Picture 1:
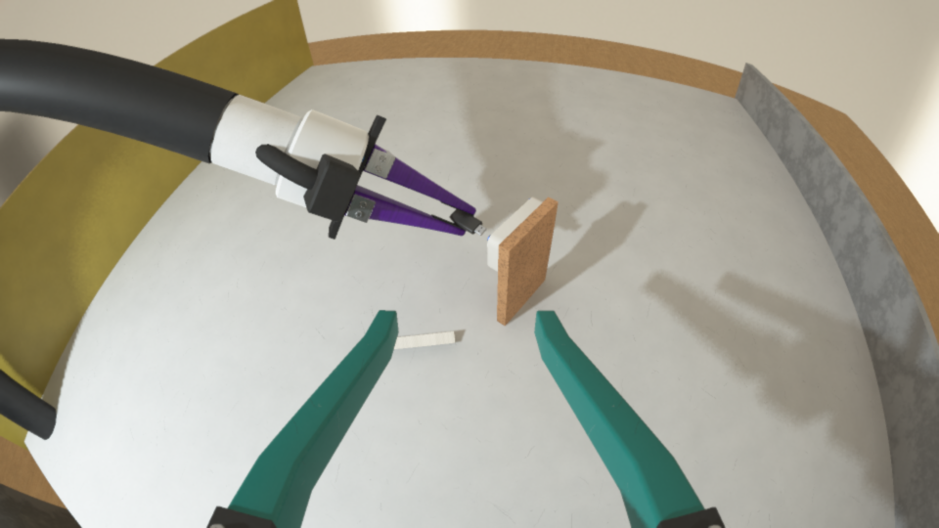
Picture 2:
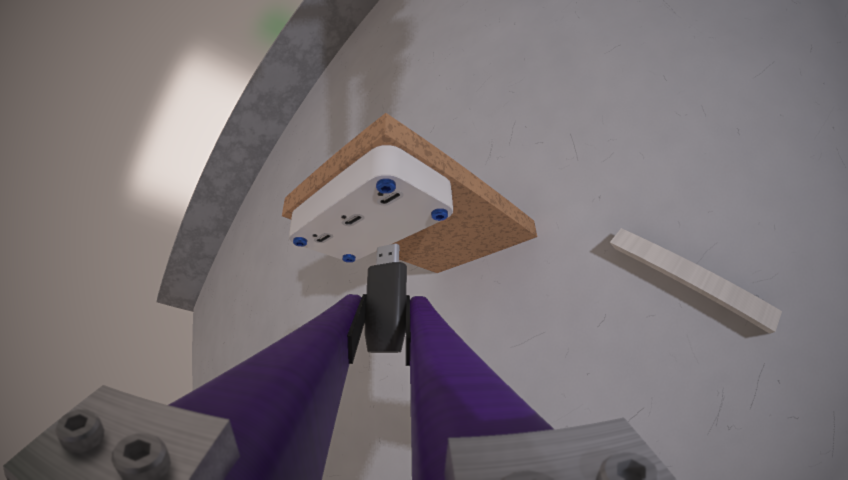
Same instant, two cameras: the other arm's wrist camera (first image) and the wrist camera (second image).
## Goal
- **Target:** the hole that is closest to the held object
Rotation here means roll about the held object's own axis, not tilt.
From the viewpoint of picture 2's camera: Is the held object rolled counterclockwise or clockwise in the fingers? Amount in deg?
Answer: Counterclockwise, 29°
